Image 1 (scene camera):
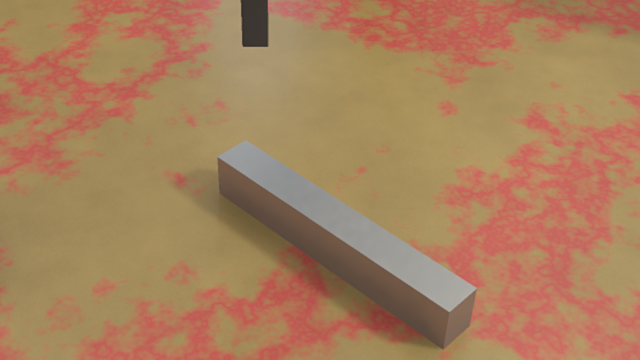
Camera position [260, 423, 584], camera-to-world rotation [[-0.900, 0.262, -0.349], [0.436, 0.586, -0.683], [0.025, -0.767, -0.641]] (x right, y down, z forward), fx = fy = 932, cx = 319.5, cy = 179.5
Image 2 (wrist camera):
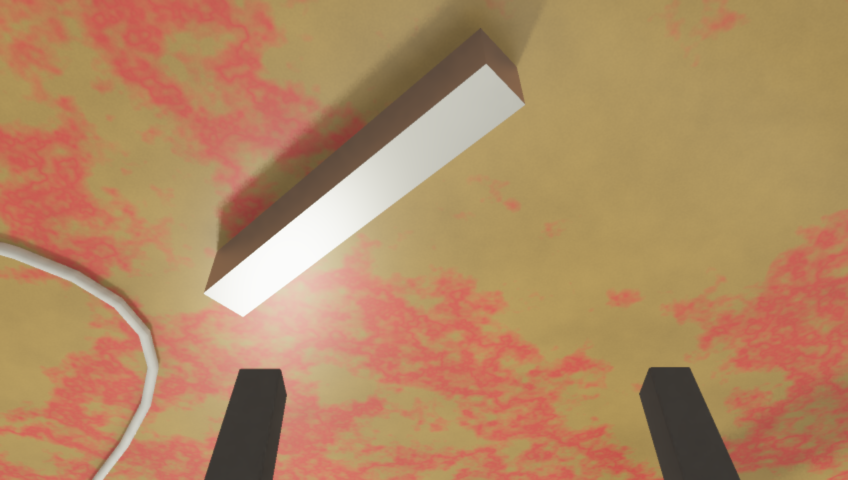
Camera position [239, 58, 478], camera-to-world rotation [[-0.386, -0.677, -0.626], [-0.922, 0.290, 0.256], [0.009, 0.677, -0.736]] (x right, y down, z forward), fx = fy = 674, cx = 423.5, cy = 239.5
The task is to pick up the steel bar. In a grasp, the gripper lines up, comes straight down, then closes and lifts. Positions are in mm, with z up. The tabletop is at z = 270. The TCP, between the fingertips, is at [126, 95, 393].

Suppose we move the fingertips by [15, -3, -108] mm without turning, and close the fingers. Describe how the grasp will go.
It slips out as the fingers close.
